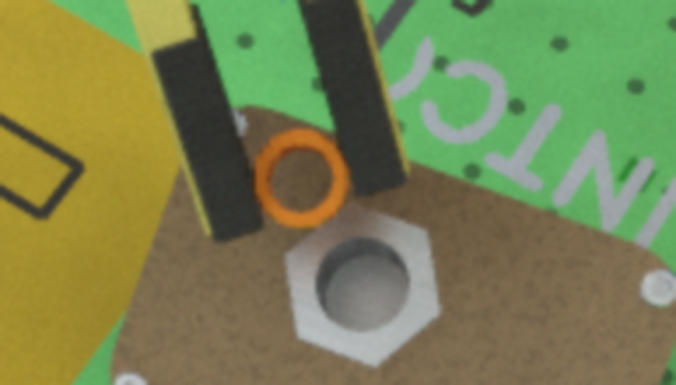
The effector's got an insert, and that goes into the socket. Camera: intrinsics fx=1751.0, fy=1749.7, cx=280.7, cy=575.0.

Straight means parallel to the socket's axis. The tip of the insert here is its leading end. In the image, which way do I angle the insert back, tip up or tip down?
Tip down
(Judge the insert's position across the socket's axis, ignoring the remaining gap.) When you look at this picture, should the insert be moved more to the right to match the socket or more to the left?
right
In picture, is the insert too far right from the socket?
No
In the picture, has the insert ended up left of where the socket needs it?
Yes
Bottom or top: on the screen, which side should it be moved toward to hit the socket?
bottom
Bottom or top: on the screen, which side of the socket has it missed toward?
top
